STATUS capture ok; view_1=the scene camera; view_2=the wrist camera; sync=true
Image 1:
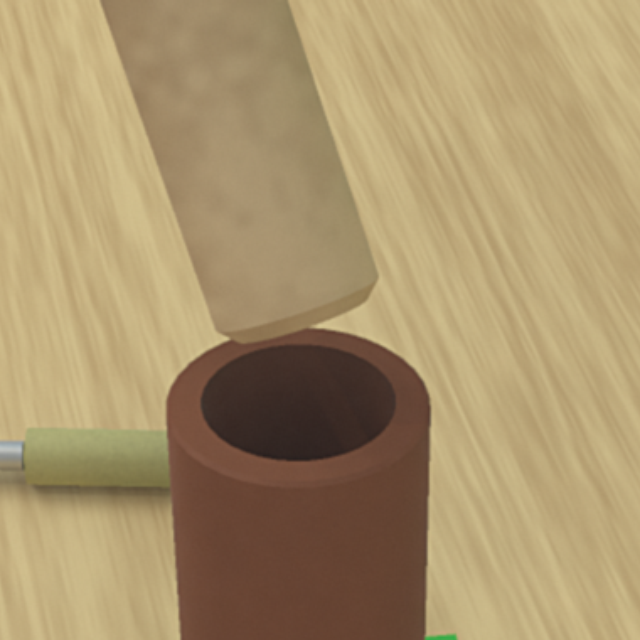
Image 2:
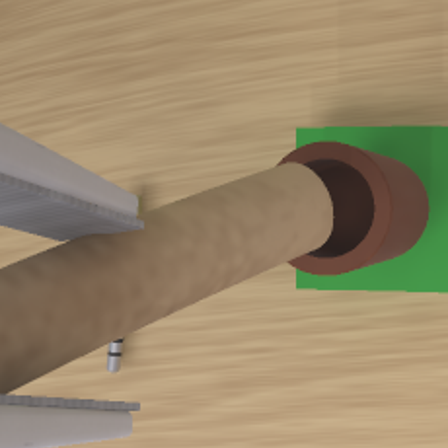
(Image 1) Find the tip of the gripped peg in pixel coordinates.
[303, 319]

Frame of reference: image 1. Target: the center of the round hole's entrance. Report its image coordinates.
[298, 401]

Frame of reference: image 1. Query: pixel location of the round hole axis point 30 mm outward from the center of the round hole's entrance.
[292, 86]

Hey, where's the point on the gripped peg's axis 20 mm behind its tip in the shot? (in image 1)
[223, 85]

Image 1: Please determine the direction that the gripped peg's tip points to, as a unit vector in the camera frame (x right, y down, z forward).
[0.30, 0.92, 0.26]

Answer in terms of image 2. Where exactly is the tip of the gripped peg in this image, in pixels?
[305, 204]

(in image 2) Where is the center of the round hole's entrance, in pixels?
[325, 208]

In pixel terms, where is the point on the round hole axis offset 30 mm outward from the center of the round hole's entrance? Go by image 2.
[270, 208]

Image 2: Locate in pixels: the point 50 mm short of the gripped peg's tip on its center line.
[34, 316]

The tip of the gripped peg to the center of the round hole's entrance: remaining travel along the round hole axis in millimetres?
7.3 mm

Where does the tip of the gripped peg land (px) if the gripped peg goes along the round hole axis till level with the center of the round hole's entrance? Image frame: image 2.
[316, 204]

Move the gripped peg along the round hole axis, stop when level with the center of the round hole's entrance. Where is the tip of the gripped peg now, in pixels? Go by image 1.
[304, 390]

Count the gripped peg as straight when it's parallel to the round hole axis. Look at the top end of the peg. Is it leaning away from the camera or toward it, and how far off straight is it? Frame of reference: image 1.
Away from the camera, 27 degrees

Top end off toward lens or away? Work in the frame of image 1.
away

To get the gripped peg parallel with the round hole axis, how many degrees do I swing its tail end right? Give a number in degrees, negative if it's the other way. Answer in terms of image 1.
+18

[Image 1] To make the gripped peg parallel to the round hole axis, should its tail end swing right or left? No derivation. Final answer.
right

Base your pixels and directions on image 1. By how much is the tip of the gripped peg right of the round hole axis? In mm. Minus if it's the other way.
+0.5

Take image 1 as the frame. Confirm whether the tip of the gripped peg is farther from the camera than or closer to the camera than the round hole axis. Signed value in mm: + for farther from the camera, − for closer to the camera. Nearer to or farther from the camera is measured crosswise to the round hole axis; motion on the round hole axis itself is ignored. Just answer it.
+1.5

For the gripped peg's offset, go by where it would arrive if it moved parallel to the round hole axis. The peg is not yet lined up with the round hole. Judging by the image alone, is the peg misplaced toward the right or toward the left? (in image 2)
Toward the left

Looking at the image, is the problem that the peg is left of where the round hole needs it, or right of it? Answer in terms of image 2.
It's left of it.
